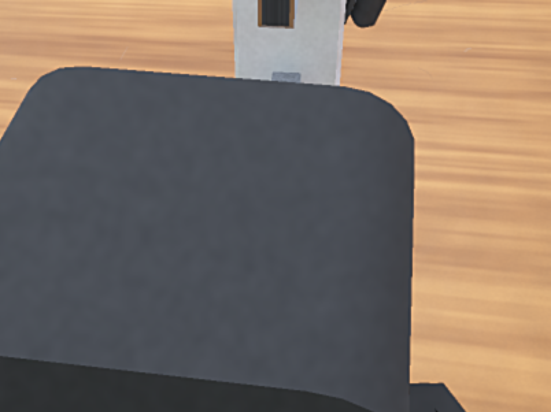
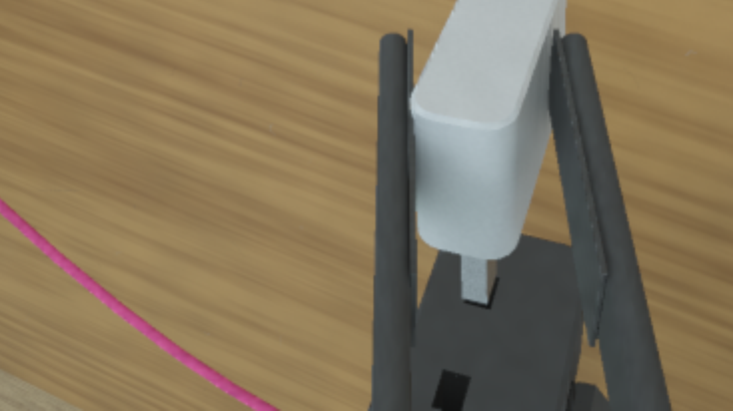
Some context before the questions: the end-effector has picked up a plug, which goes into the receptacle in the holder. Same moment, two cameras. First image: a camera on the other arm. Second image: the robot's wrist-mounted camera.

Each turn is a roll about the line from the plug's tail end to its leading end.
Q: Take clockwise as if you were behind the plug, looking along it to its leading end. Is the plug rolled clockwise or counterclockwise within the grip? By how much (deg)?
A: 19° clockwise
